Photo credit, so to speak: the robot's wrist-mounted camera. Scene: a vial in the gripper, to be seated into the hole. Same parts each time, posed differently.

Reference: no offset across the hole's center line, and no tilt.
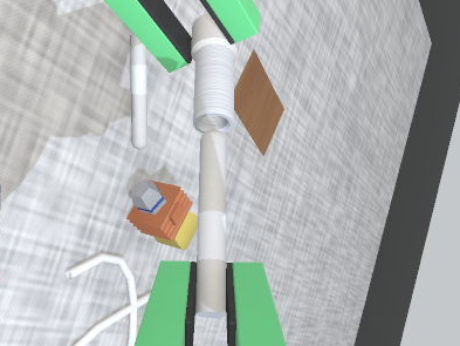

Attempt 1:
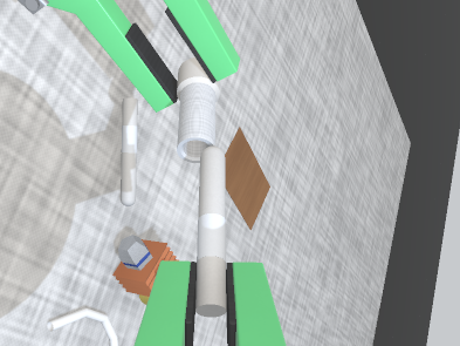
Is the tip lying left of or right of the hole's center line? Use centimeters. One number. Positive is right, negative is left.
0.58

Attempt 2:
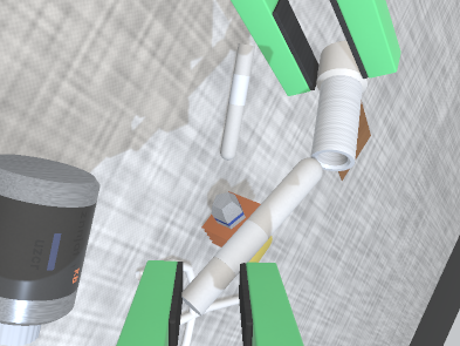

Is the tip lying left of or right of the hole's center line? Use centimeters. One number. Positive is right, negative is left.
-0.46

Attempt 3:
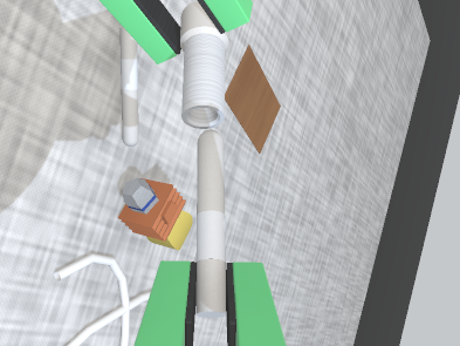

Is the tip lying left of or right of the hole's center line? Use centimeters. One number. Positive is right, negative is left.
0.25

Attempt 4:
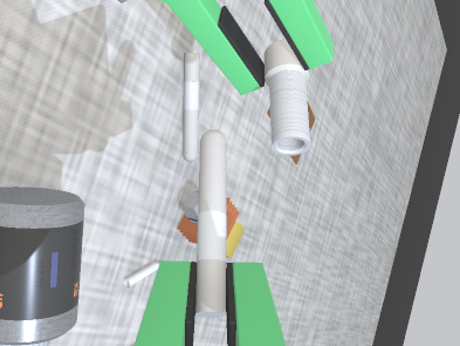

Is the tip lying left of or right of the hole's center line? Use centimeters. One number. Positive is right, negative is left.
-2.58

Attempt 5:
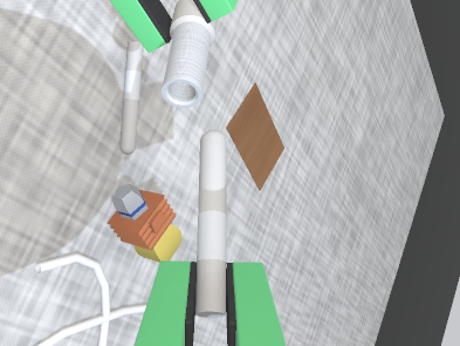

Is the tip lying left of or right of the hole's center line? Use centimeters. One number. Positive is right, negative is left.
1.22
